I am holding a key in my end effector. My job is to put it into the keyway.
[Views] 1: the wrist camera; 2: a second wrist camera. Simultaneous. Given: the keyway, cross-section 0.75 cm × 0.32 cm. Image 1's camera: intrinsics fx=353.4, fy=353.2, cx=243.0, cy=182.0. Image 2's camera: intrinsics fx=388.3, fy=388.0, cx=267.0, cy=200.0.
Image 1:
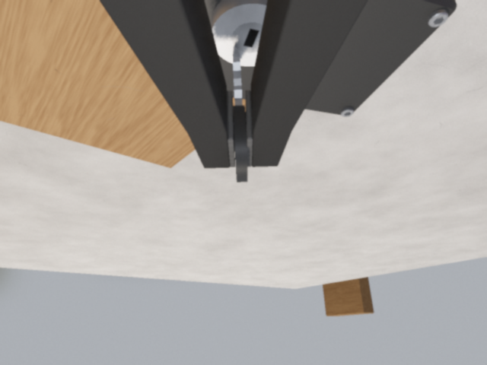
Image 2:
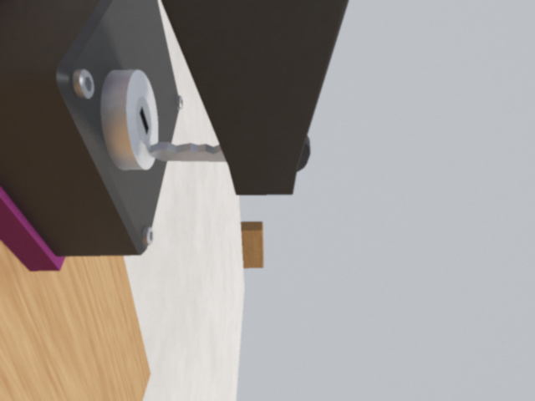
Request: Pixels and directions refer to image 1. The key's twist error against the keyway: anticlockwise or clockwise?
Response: The twist error is anticlockwise.

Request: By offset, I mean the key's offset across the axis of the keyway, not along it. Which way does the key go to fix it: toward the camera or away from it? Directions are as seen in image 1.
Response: Toward the camera, 7.2 mm.

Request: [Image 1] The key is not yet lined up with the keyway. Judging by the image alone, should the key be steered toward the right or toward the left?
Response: Toward the right

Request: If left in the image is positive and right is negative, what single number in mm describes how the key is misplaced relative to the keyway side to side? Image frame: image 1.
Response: +5.3 mm

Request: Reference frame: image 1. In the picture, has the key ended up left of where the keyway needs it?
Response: Yes

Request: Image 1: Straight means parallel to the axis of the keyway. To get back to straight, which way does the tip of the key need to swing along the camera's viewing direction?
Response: Away from the camera
